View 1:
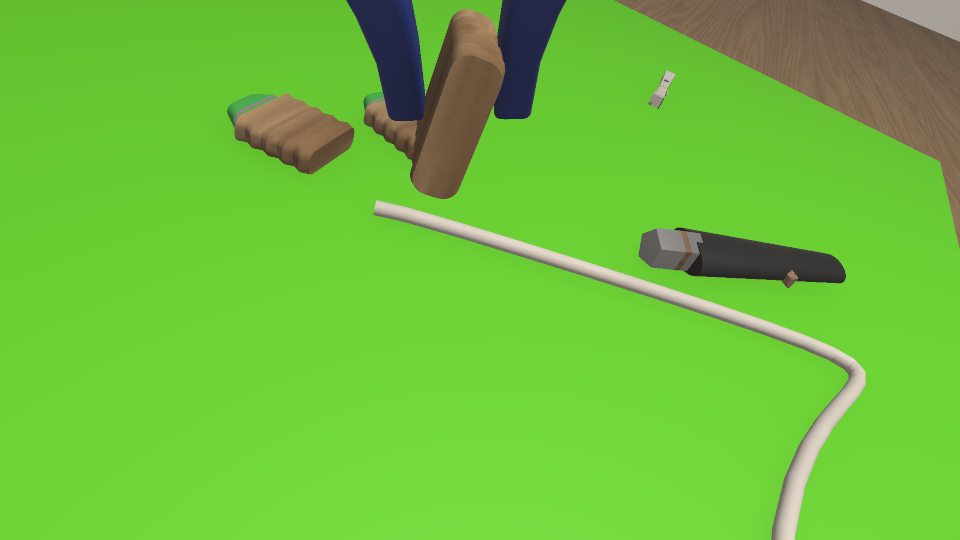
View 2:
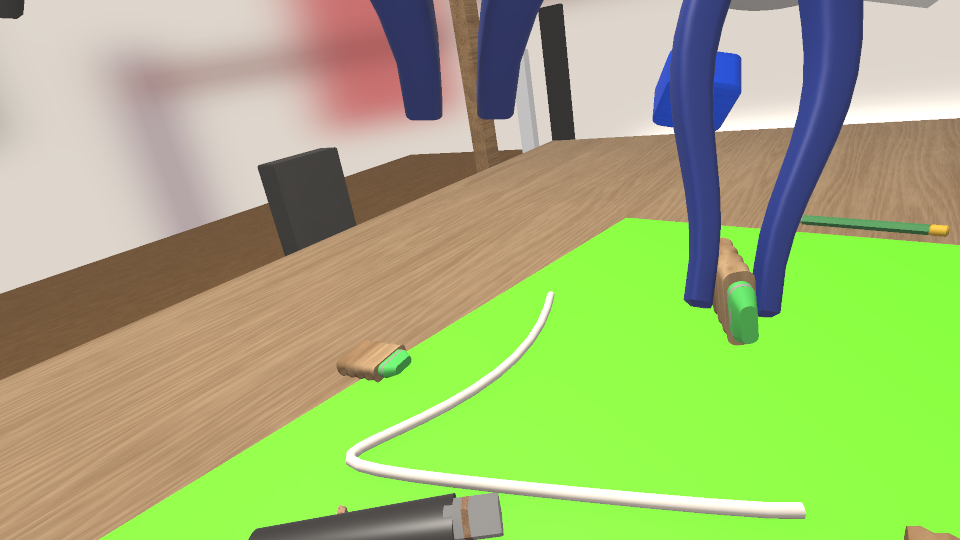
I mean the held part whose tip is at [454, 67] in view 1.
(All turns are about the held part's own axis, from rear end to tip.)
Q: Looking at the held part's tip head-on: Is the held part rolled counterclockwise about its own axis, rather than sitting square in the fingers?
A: yes
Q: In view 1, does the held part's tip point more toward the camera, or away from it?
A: away
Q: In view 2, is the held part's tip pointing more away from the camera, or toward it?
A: toward
